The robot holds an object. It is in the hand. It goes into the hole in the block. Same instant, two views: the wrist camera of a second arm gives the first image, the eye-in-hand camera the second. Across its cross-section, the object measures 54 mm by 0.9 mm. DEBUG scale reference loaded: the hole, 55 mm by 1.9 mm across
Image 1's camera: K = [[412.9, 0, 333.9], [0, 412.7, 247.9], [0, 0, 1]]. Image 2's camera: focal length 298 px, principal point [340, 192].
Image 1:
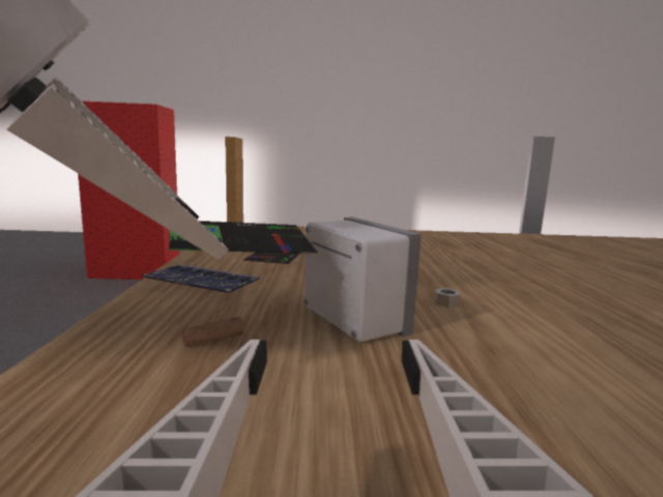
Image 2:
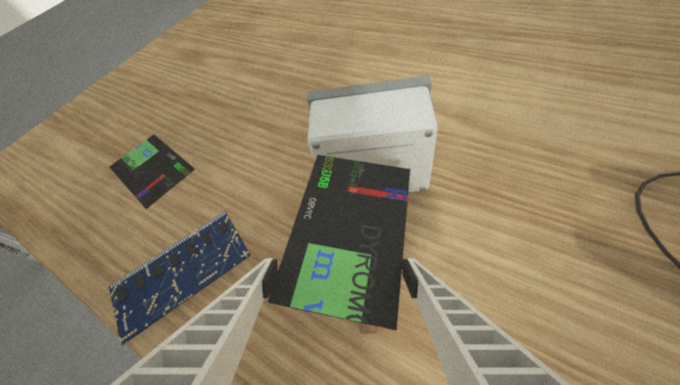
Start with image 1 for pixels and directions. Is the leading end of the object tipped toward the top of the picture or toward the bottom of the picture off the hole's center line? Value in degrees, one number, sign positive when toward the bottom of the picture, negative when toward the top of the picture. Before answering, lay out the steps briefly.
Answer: Leading end at [306, 237]
50 mm back along its center line: [230, 235]
If it were straight, that would be at [234, 243]
The difference has a component of 8.6 px toward the top of the picture
At about 1.6 px/mm, that's 8.6 / 1.6 = 5.4 mm
Its tail end leans asin(5.4 / 50) = 6° that way, so its leading end points toward the bottom of the picture
Answer: 6

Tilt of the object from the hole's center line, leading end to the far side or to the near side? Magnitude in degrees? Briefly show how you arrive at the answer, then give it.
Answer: If it were straight, the object would be seen about 63° from end-on
It's seen about 73° from end-on
Its tail end leans 73 - 63 = 10° to the far side, so its leading end points to the near side
Answer: 10 deg to the near side

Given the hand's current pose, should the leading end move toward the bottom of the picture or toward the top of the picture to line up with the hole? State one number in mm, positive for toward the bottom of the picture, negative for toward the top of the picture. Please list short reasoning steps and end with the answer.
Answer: Leading end at [306, 237], hole at [329, 249]
Gap along the axis ≈ 16.7 mm
Pushed straight in, it lands at [327, 236]
Its miss has a component of 13.3 px toward the top of the picture
Scale that way ≈ 1.43 px/mm
Offset = 13.3 / 1.43 = 9.3 mm
Answer: 9.3

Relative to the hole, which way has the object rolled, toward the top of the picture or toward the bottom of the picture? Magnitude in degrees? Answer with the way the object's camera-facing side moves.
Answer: 9 deg down
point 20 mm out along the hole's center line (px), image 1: [303, 251]
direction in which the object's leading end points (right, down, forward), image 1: [0.93, 0.02, 0.37]
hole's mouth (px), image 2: [369, 149]
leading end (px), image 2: [363, 161]
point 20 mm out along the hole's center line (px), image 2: [370, 174]
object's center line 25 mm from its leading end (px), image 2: [355, 196]
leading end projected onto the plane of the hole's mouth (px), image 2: [362, 140]
